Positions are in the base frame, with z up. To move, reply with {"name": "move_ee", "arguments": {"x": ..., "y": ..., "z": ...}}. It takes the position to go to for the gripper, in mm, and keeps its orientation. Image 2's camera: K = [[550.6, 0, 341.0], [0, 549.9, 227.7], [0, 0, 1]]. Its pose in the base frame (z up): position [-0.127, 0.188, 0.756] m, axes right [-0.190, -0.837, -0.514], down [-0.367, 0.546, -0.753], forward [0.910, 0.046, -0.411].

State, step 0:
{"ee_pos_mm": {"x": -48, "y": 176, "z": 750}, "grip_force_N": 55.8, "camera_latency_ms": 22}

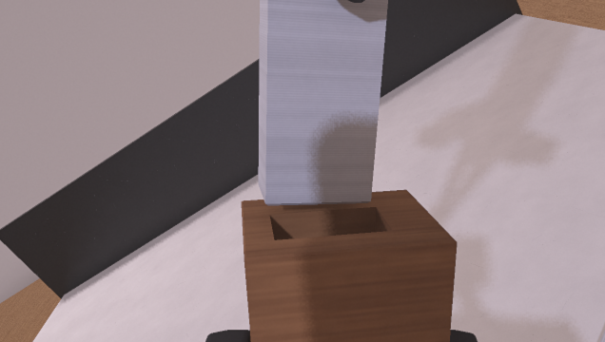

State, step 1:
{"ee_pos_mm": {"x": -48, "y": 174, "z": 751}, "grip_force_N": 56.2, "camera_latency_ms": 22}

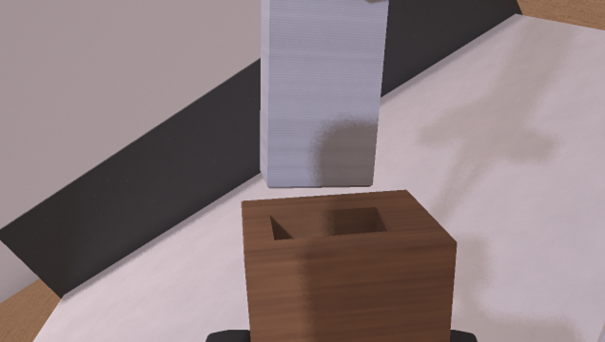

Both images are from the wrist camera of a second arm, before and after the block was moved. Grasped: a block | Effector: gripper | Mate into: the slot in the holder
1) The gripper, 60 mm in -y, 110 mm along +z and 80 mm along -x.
{"name": "move_ee", "arguments": {"x": -128, "y": 114, "z": 861}}

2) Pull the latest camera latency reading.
22 ms

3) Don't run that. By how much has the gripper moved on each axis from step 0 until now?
{"x": 0, "y": -2, "z": 1}
